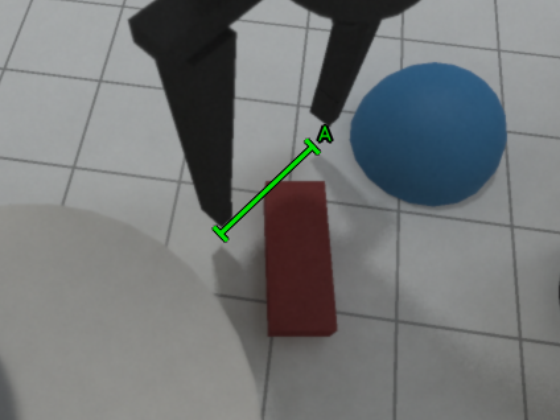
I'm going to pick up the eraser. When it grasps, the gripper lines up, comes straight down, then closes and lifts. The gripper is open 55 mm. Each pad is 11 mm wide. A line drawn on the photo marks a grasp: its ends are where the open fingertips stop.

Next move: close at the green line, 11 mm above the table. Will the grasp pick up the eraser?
No
